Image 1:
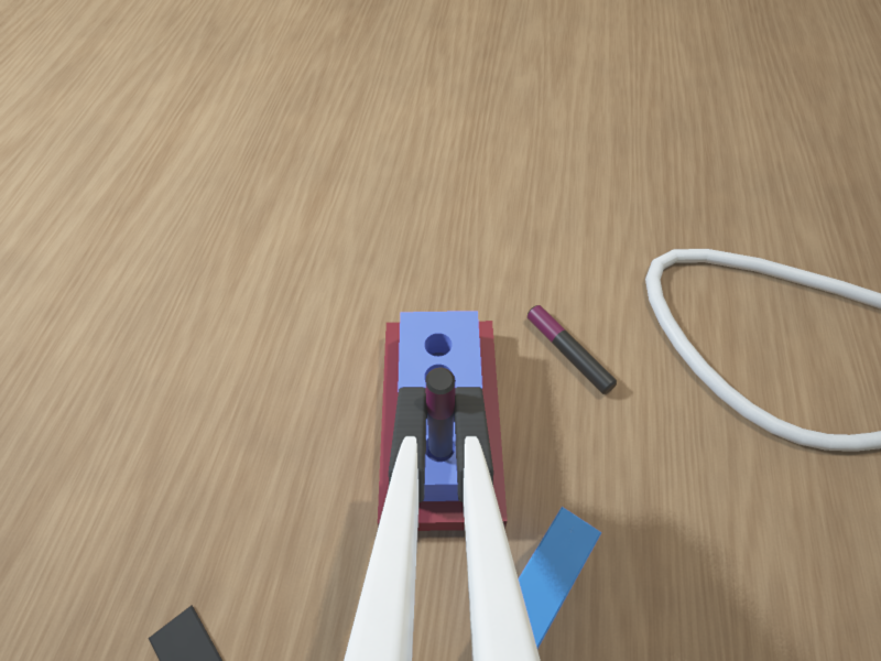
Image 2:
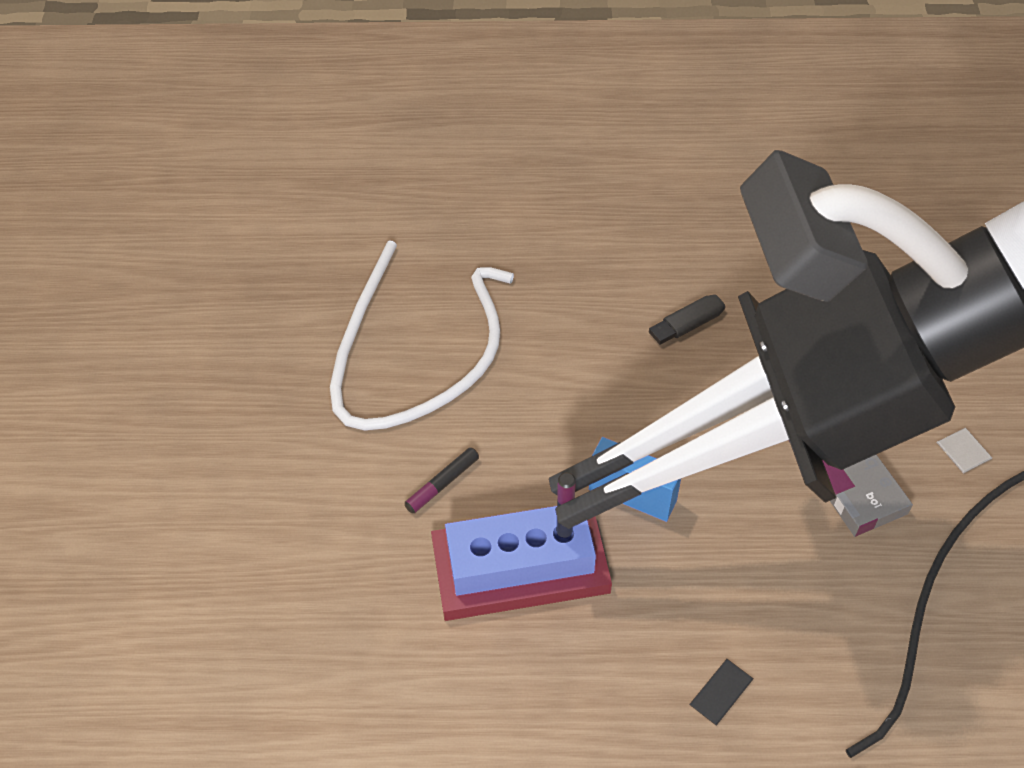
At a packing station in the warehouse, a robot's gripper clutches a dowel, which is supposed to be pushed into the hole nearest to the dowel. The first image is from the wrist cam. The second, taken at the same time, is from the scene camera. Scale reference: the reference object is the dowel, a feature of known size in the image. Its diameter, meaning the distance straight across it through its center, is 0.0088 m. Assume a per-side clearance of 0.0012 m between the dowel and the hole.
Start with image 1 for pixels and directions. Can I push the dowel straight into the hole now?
Yes. It's lined up and straight, so guide it straight in.
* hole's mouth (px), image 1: (439, 447)
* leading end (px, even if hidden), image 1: (440, 446)
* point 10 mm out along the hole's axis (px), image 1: (439, 436)
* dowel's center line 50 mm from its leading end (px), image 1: (440, 382)
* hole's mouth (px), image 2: (563, 533)
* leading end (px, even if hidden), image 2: (564, 530)
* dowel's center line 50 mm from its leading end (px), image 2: (566, 481)
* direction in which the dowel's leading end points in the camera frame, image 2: [0.01, 0.59, 0.81]
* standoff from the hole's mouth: 2 mm
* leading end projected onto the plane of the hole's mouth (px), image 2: (564, 532)
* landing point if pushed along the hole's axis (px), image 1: (440, 448)
